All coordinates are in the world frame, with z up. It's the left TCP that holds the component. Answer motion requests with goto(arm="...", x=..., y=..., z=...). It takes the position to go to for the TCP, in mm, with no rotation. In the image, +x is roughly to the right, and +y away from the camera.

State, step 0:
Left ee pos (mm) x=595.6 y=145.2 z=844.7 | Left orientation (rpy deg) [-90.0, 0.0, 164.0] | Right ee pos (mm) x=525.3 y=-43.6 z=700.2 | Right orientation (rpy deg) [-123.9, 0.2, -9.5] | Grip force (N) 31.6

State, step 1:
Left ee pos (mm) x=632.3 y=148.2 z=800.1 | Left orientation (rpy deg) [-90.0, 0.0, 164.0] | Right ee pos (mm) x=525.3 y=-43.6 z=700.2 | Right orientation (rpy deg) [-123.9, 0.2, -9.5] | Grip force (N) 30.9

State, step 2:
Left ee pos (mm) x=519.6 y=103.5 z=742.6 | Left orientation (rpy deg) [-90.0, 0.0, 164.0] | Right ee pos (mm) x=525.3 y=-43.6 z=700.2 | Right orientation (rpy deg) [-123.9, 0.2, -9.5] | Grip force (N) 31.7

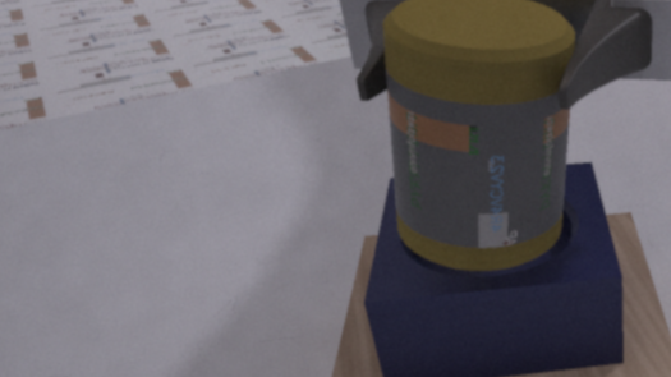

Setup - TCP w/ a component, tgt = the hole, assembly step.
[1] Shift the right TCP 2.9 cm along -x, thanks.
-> goto(arm="right", x=496.3, y=-43.6, z=700.2)
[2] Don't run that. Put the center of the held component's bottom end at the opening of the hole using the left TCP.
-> goto(arm="left", x=521.5, y=118.3, z=734.1)
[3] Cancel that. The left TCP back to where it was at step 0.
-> goto(arm="left", x=595.6, y=145.2, z=844.7)
